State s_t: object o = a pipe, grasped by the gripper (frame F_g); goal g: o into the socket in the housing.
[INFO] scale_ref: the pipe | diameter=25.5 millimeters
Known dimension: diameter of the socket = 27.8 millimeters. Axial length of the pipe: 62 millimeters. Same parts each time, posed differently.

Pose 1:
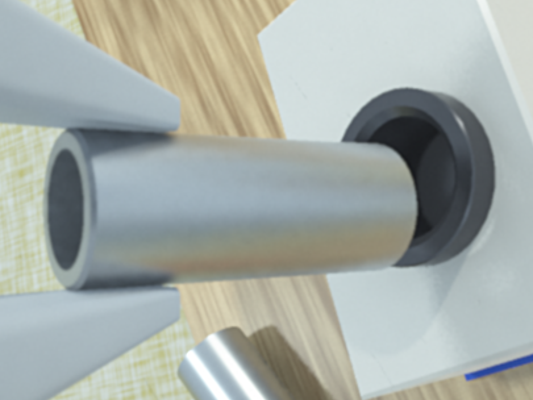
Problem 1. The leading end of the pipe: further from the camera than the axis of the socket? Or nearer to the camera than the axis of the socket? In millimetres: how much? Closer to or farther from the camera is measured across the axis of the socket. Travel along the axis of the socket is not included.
nearer, 6 mm
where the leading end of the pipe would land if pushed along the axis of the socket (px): [418, 207]

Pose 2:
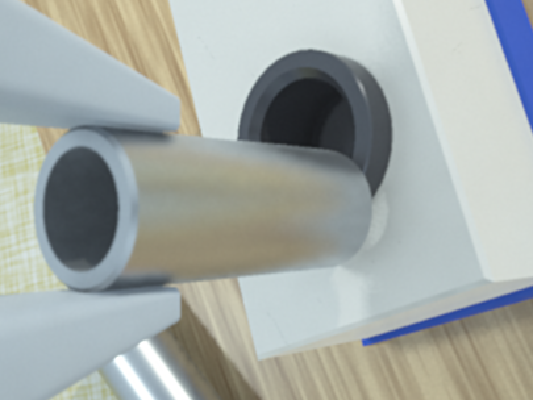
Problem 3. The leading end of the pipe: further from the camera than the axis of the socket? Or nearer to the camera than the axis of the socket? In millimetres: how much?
nearer, 9 mm
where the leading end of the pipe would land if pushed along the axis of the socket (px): [324, 209]

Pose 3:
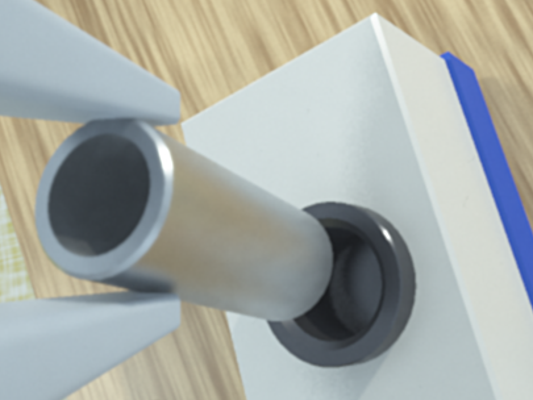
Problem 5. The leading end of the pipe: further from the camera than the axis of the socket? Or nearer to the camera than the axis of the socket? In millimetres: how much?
further, 2 mm
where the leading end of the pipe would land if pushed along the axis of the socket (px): [321, 265]

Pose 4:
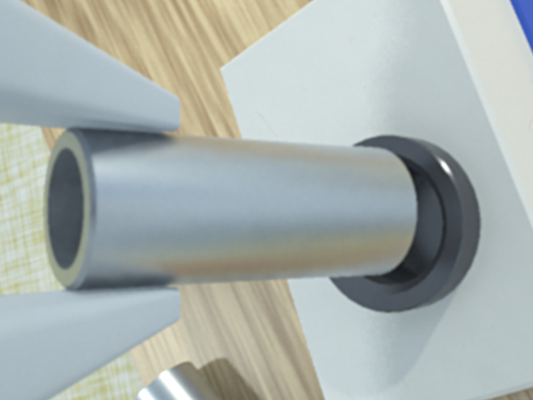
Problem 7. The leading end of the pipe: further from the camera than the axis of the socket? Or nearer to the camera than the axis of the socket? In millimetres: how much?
nearer, 7 mm
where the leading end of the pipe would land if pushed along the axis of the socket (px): [411, 211]

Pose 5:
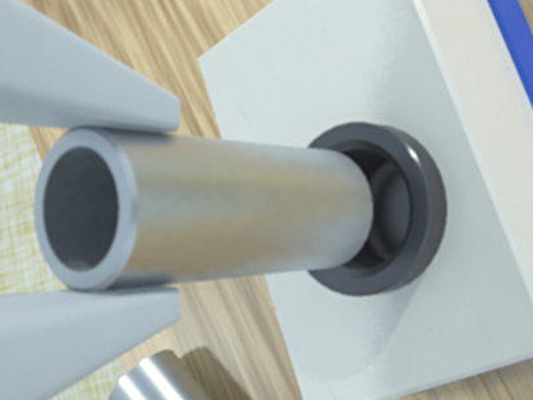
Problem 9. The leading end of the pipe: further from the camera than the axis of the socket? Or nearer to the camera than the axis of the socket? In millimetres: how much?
0 mm
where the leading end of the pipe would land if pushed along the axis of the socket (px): [351, 209]

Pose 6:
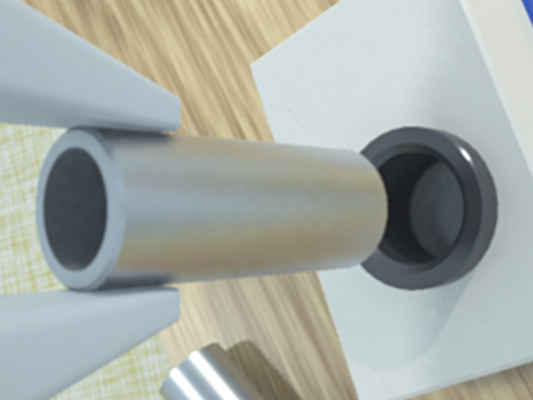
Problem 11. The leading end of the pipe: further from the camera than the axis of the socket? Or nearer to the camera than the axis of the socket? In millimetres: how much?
0 mm
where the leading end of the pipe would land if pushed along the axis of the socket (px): [406, 208]

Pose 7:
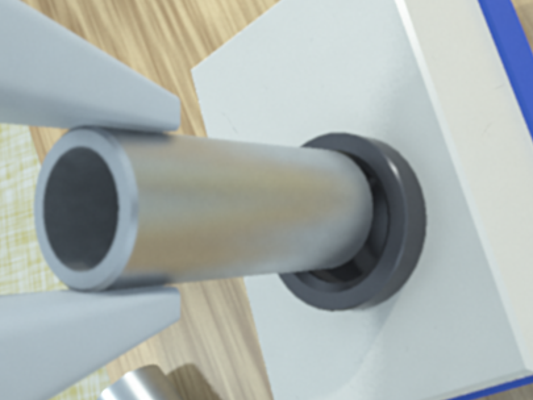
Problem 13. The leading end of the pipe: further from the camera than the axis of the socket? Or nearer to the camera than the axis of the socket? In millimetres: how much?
nearer, 1 mm
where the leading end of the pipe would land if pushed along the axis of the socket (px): [336, 210]

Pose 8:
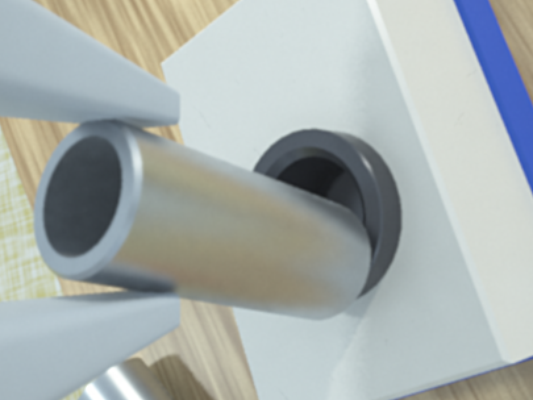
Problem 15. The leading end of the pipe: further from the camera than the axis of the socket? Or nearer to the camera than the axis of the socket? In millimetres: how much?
nearer, 5 mm
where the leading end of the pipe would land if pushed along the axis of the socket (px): [327, 260]
